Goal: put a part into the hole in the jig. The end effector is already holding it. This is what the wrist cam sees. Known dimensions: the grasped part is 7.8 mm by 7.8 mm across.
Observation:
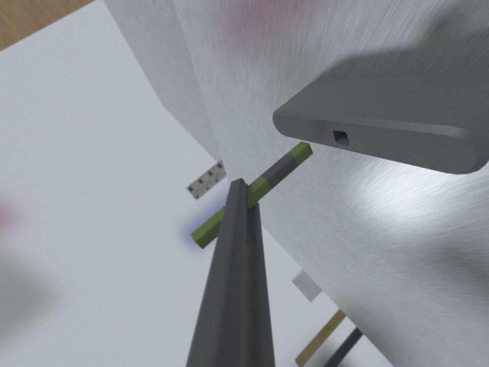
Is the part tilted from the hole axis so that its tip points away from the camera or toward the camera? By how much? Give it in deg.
1 deg toward
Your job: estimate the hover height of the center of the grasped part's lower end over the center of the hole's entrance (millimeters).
7
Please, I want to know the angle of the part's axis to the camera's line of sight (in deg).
61
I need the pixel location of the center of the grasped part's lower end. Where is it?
[306, 147]
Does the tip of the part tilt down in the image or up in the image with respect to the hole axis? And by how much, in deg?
1 deg down
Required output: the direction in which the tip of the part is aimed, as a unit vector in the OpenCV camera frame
[0.75, -0.63, 0.19]
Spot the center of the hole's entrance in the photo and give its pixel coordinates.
[340, 138]
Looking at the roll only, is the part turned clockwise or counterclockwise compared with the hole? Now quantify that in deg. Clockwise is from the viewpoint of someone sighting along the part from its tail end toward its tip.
3 deg counterclockwise
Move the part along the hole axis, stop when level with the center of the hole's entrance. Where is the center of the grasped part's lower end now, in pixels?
[314, 140]
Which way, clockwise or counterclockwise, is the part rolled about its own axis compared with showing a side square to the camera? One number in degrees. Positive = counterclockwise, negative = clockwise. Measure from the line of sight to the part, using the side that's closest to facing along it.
-35
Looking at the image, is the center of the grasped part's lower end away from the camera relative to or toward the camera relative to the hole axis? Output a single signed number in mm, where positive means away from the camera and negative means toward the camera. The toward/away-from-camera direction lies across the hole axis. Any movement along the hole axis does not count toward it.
18
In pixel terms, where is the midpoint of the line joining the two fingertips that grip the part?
[245, 192]
